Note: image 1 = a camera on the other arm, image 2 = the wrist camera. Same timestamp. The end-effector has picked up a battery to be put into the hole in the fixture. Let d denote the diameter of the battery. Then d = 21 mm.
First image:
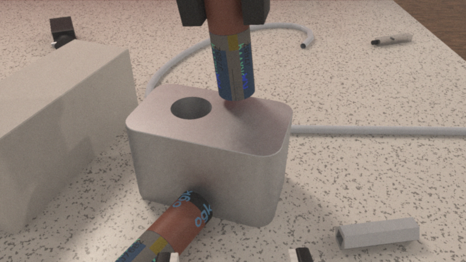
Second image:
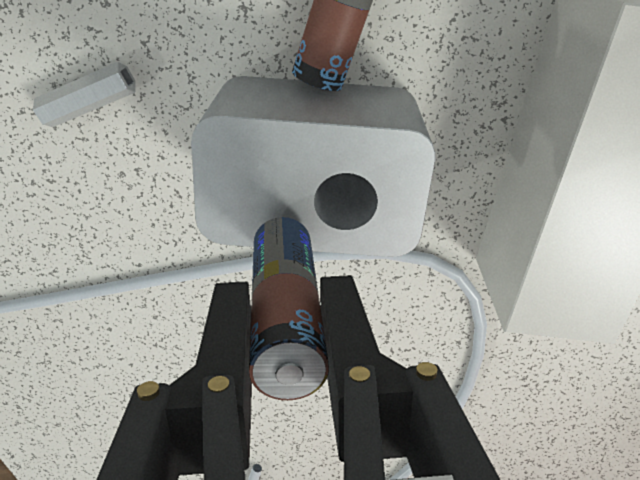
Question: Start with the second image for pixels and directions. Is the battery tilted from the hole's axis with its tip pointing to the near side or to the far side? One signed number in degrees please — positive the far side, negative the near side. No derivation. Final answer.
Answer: +2
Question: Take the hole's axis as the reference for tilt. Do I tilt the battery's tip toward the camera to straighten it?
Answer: Yes.
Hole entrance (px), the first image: (191, 107)
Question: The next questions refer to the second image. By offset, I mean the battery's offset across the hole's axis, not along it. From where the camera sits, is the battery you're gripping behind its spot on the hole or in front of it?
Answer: Behind
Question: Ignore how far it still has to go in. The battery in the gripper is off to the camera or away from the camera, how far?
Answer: Away from the camera, 16 mm.
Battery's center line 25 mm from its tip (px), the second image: (284, 278)
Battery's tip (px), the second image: (282, 242)
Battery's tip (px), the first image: (236, 91)
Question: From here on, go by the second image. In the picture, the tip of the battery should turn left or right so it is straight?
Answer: right
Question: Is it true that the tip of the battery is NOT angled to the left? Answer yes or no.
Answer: no
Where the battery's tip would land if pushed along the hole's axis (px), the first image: (236, 100)
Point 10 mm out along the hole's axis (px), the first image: (190, 92)
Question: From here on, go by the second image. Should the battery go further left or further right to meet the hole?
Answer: right
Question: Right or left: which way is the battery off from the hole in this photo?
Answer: It's off to the left.
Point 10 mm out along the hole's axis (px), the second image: (346, 215)
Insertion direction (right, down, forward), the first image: [-0.01, 0.80, 0.60]
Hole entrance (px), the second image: (345, 202)
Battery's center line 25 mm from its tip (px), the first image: (231, 51)
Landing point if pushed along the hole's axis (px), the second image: (283, 234)
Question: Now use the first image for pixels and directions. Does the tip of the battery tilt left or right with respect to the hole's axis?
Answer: Right
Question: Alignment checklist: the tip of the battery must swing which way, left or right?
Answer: left
